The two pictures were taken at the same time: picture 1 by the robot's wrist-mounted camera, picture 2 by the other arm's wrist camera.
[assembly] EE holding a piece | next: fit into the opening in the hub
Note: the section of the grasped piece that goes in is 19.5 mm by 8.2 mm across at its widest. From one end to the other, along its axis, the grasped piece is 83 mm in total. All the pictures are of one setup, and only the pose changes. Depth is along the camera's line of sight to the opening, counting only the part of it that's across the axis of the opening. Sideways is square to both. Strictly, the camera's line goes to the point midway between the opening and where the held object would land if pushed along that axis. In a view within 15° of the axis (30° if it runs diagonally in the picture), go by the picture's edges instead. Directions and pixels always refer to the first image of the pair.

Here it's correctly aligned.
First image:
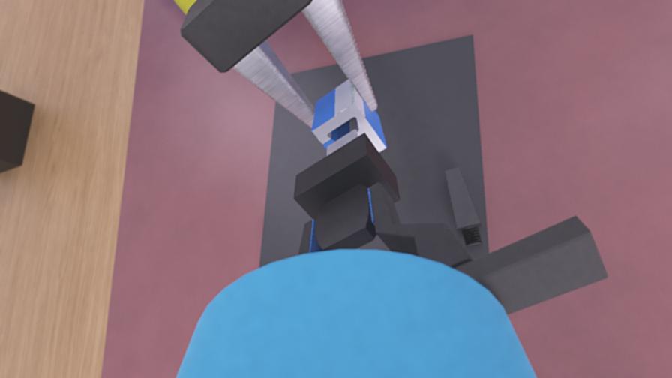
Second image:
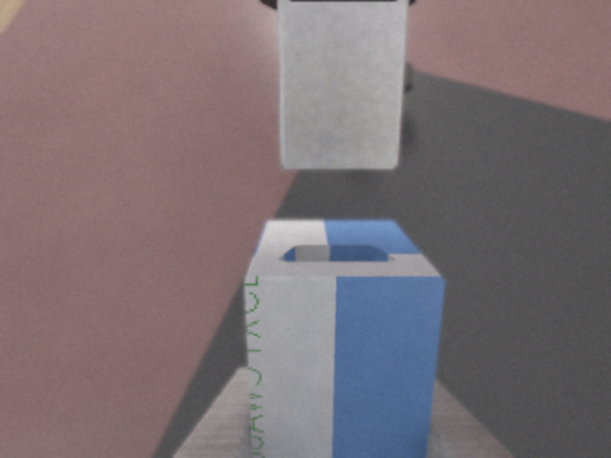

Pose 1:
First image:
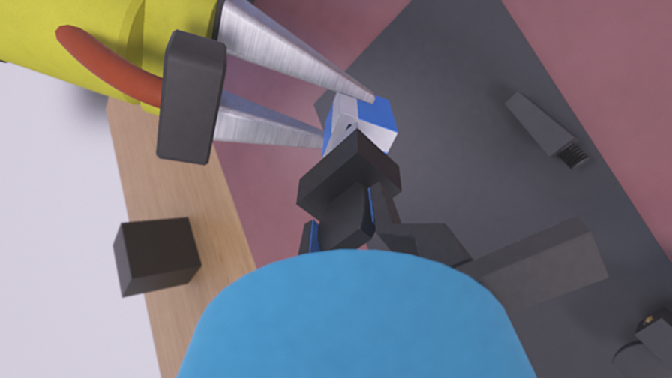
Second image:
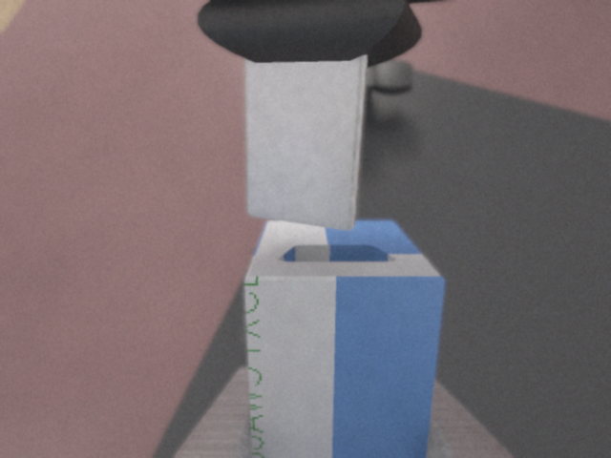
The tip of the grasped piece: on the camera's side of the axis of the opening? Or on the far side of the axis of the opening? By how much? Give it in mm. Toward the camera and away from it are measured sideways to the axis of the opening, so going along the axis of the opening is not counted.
6.3 mm to the camera's side
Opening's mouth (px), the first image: (349, 141)
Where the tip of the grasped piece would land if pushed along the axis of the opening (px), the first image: (348, 131)
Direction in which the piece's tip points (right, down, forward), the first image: [0.04, -0.59, 0.80]
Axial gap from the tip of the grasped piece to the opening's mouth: 7.4 mm

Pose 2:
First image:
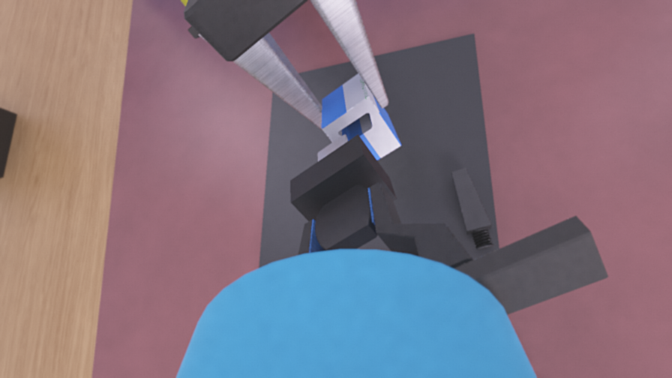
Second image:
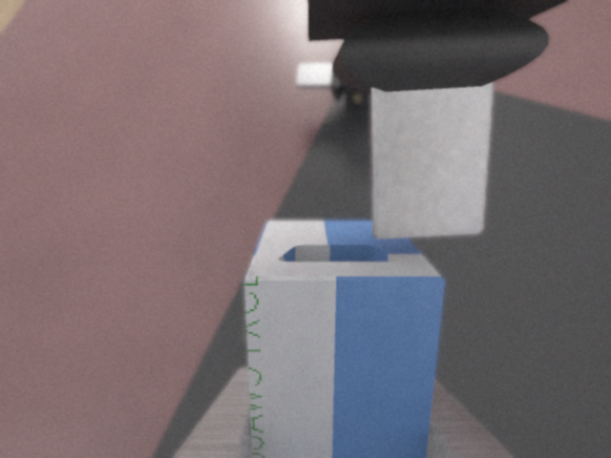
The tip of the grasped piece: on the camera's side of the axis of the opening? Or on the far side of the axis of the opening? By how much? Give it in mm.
8.6 mm to the far side
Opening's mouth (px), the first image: (357, 128)
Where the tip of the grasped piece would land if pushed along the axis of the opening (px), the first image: (334, 145)
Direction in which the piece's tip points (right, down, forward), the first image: [-0.07, -0.51, 0.86]
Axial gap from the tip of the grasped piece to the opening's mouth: 3.9 mm

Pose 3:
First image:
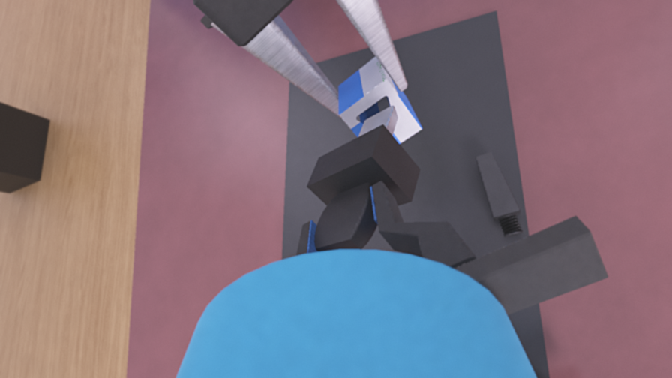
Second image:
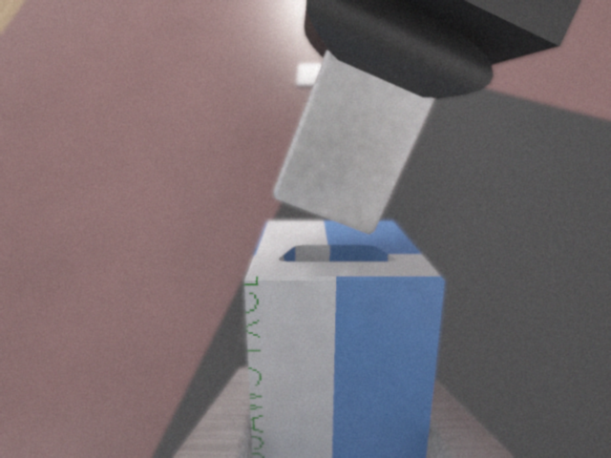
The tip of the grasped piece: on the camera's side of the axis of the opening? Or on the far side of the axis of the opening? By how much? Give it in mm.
1.1 mm to the far side
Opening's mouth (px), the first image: (375, 113)
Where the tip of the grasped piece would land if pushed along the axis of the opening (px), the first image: (381, 113)
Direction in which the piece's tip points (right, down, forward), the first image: [0.29, -0.71, 0.64]
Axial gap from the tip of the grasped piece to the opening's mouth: 7.2 mm

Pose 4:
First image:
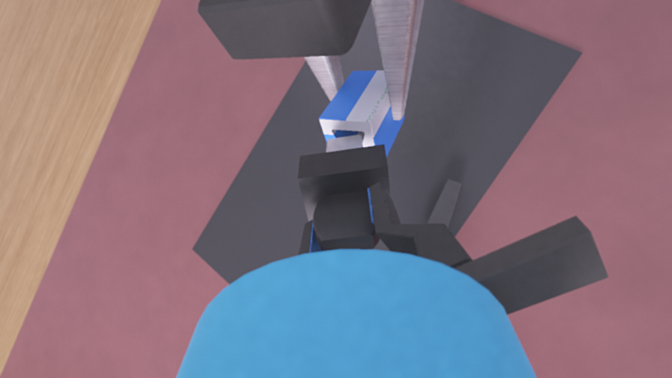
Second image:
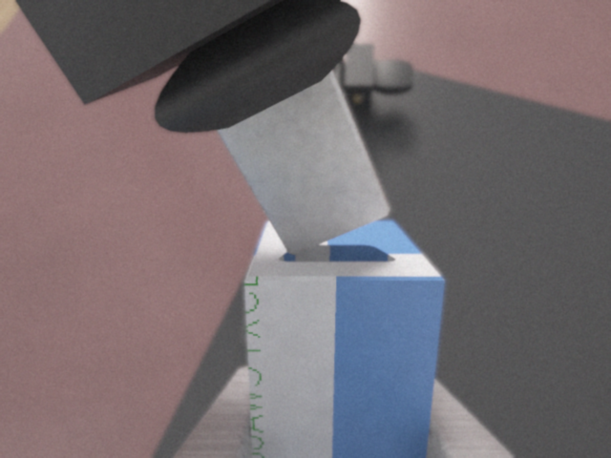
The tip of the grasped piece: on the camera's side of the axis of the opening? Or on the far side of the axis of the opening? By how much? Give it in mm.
0.5 mm to the far side
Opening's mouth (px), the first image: (348, 136)
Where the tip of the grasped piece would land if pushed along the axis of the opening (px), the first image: (348, 137)
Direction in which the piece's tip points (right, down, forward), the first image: [0.01, -0.55, 0.84]
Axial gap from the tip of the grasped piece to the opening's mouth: 5.1 mm

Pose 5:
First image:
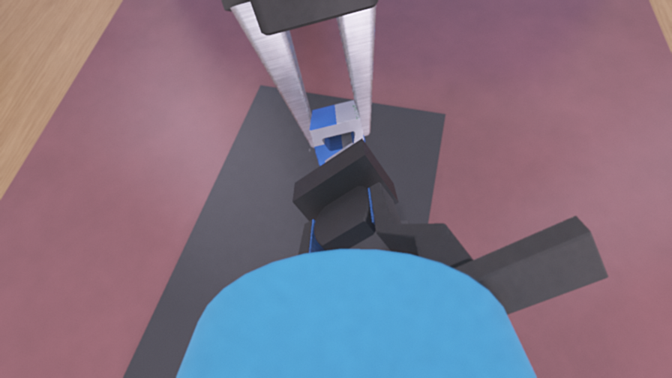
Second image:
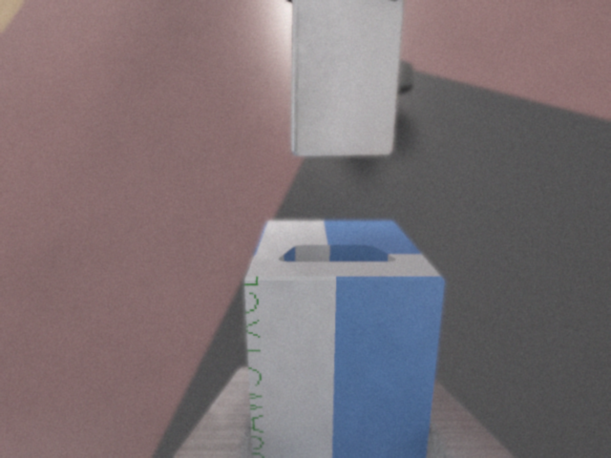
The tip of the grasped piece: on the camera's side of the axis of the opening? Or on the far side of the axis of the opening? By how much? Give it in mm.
3.3 mm to the far side
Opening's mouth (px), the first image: (339, 141)
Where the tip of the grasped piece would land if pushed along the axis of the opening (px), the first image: (341, 146)
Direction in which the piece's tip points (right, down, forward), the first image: [-0.01, -0.44, 0.90]
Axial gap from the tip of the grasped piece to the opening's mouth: 17.8 mm
